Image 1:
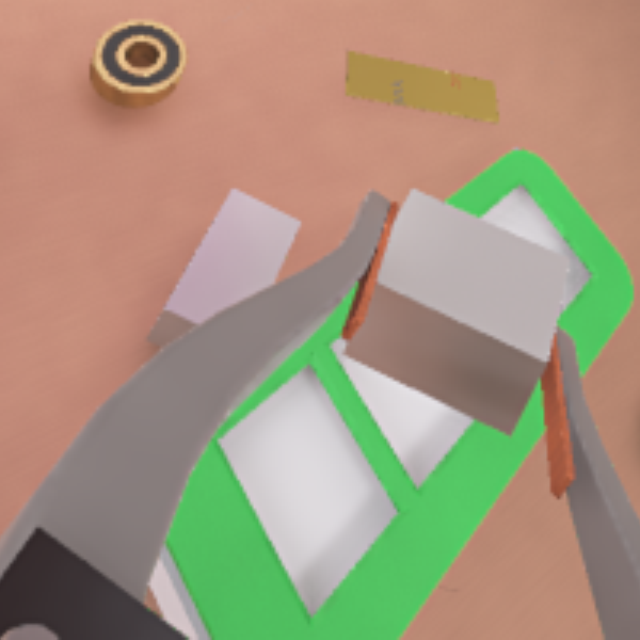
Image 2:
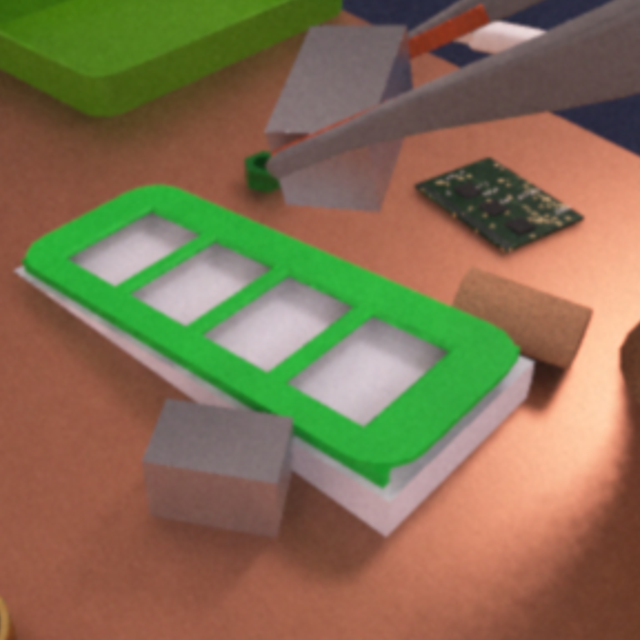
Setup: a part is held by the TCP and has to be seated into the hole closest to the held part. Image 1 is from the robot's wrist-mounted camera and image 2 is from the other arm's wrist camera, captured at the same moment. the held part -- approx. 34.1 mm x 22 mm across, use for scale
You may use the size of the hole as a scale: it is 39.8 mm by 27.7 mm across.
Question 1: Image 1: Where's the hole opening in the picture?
(313, 475)

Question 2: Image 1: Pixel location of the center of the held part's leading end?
(444, 341)

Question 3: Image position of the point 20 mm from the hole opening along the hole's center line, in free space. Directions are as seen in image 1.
(349, 447)

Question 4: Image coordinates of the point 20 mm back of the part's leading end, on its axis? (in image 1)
(470, 275)

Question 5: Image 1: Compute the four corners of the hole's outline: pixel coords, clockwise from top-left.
(219, 438), (312, 360), (401, 510), (313, 617)

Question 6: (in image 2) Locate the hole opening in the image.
(368, 363)

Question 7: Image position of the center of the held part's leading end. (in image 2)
(352, 154)

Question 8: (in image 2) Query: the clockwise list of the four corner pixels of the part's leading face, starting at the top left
(327, 102), (415, 105), (380, 212), (286, 204)

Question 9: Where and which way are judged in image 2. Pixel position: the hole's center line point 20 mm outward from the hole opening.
(369, 306)

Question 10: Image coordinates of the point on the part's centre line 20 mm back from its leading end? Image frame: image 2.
(338, 86)

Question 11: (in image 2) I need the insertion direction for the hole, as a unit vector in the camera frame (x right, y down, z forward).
[0.08, 0.77, 0.63]

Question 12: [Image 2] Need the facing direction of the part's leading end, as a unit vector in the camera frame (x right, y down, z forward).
[0.24, 0.56, 0.79]

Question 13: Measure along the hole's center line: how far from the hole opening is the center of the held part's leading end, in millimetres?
66 mm

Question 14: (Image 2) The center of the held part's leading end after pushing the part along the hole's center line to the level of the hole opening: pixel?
(352, 366)

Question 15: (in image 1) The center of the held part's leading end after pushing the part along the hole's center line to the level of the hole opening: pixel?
(311, 450)

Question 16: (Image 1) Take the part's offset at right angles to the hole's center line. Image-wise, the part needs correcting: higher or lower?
Lower

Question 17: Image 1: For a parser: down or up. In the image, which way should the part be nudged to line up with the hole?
down

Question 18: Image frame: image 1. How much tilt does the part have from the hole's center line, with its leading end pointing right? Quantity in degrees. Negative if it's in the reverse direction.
16

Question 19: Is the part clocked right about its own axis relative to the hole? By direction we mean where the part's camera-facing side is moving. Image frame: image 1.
Yes

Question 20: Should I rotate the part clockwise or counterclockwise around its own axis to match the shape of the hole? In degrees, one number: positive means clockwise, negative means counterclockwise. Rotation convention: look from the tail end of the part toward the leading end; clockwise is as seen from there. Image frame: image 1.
22

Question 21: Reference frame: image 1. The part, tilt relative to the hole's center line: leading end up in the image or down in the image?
Down

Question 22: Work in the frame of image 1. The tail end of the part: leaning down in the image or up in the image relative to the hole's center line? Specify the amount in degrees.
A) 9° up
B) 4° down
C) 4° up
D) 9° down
A

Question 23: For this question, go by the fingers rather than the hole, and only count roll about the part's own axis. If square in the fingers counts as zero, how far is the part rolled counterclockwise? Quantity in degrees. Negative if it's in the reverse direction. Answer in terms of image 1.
-1

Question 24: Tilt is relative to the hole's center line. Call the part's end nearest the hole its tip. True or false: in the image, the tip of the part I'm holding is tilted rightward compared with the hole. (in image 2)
True

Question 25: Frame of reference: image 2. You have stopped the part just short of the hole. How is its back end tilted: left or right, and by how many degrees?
Left, 8°

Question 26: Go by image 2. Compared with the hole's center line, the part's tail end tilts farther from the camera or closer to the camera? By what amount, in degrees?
Closer, 16°

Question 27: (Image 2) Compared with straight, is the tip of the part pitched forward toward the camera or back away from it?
The tip is pitched back away from the camera.
